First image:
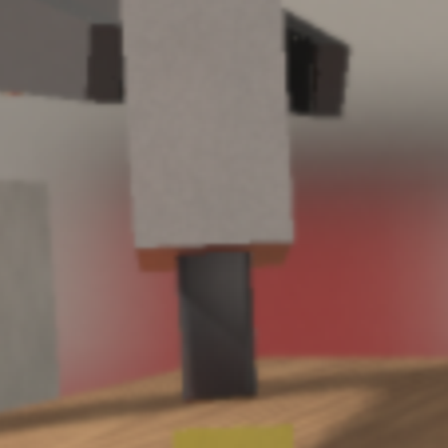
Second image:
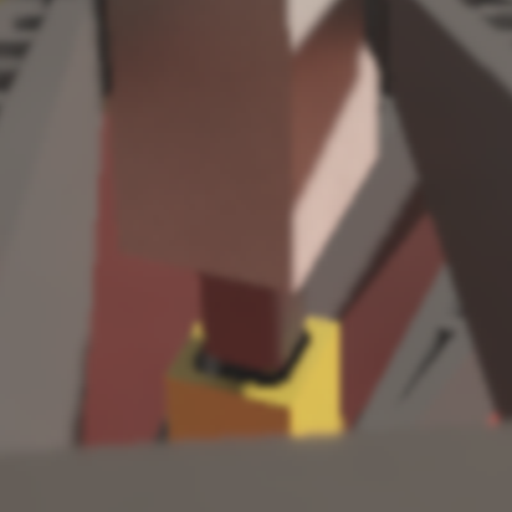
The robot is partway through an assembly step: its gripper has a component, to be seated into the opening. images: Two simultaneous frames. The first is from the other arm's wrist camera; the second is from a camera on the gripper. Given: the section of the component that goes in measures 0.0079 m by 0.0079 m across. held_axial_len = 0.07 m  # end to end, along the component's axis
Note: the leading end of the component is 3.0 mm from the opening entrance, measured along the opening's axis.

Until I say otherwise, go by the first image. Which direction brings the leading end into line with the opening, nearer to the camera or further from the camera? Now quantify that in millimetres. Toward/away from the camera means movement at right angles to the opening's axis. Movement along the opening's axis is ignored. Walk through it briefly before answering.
The first image: leading end at (220, 401), opening at (231, 428)
The second image: leading end at (254, 338), opening at (252, 349)
Let g be the gap along the axis, d the offset away from the first image's camera, and s the offset to the right in the first image
s ≈ -1.0 mm
In the first image it looks 2.9 mm out along the axis: 1.0 g - 0.03 d = 2.9
In the second image it looks 1.0 mm out along the axis: 0.77 g - 0.58 d + 0.26 s = 1.0
Solving: g = 3.0 mm, d = 1.7 mm
Answer: nearer, 1.7 mm
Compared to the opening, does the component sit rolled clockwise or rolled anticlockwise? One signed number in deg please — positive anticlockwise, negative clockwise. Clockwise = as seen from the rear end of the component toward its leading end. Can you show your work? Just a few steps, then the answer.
Across its leading end, its midline runs from (183, 402) to (257, 399)
Matched to the opening, that would run from (183, 402) to (257, 399)
So it's rolled about 0°
Answer: 0
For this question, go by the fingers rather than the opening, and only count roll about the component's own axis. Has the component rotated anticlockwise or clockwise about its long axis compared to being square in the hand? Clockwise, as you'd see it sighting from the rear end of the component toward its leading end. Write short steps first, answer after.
Across its leading end, its midline runs from (183, 402) to (257, 399)
Square in the fingers, that would run from (186, 402) to (253, 400)
So it's rolled about 25° clockwise
Answer: clockwise
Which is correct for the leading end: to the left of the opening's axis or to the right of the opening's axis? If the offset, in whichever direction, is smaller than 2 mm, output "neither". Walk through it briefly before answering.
Leading end at (220, 401), opening at (231, 428)
Gap along the axis ≈ 3.0 mm
Pushed straight in, it lands at (221, 429)
Its miss has a component of 9.5 px to the left
Scale that way ≈ 9.46 px/mm
Offset = 9.5 / 9.46 = 1.0 mm
Answer: neither
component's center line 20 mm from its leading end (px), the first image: (210, 207)
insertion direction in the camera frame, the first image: [0.04, 0.99, 0.10]
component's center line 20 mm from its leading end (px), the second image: (248, 155)
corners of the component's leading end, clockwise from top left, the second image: (230, 303), (310, 321), (279, 375), (197, 355)
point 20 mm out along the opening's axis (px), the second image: (245, 170)
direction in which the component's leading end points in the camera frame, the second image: [0.02, 0.85, 0.53]
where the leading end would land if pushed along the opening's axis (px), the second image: (255, 364)
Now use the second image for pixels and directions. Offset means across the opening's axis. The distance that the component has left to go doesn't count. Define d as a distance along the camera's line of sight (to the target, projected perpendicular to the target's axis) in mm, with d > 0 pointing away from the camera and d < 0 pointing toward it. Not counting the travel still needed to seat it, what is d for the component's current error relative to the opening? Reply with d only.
-2.0
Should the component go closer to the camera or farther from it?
Farther
